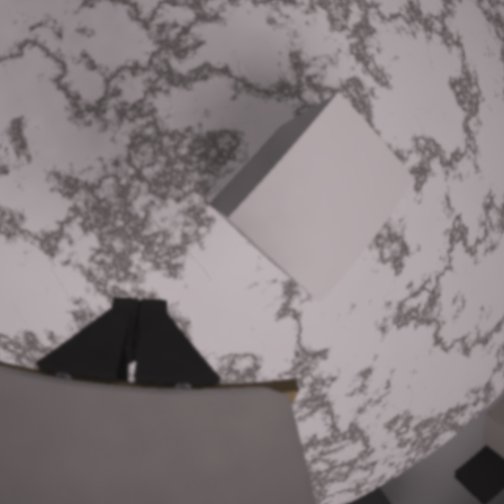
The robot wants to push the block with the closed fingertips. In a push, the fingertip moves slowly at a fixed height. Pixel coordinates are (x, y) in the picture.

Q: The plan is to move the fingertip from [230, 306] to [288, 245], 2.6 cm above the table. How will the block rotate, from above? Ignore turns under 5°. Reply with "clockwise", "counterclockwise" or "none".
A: counterclockwise
